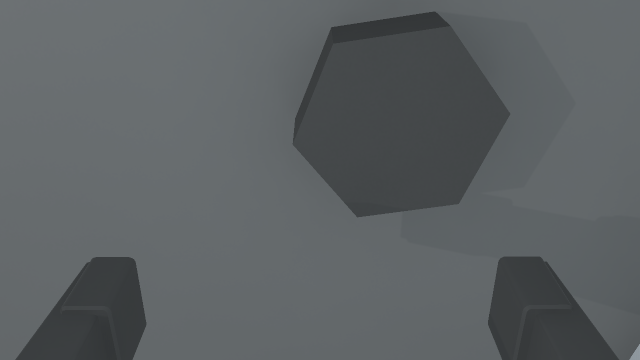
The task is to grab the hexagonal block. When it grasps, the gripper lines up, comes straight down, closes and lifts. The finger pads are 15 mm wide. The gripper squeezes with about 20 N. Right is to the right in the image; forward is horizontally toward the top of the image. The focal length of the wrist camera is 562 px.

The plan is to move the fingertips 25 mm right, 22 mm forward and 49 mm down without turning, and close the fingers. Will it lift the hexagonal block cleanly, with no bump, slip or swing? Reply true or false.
true

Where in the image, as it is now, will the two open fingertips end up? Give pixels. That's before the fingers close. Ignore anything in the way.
(276, 110) and (545, 109)

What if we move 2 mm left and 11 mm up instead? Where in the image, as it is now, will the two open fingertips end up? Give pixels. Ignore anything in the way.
(114, 329) and (497, 328)
